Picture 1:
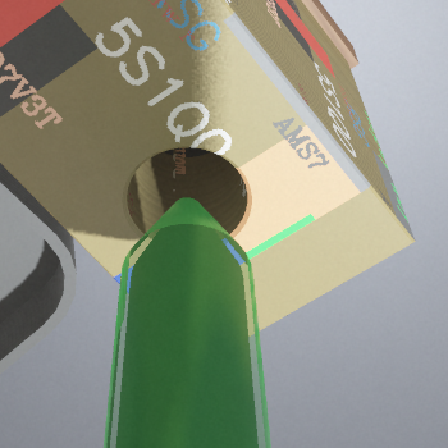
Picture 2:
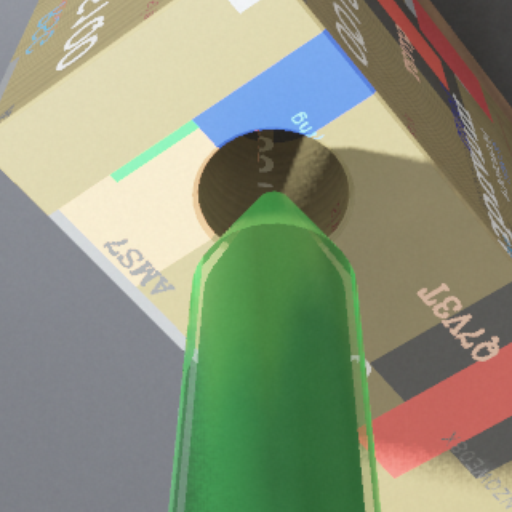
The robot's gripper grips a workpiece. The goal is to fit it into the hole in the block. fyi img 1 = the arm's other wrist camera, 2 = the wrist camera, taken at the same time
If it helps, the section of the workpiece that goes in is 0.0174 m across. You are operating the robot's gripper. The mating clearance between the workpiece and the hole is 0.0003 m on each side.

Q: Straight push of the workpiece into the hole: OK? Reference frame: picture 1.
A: Yes. It's lined up and straight, so guide it straight in.
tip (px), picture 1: (186, 210)
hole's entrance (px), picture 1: (187, 202)
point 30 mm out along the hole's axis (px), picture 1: (187, 345)
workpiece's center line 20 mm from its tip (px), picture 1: (187, 300)
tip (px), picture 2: (274, 207)
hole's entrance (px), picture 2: (273, 197)
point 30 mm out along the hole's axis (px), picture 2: (273, 375)
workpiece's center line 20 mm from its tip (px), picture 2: (274, 320)
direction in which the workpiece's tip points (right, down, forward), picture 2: [0.00, -0.42, 0.91]
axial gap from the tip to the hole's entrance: 2.0 mm
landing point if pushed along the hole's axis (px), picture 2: (274, 197)
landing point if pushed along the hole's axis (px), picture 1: (186, 202)
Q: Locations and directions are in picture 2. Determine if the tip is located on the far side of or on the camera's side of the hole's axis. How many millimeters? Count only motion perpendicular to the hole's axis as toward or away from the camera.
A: 0.0 mm
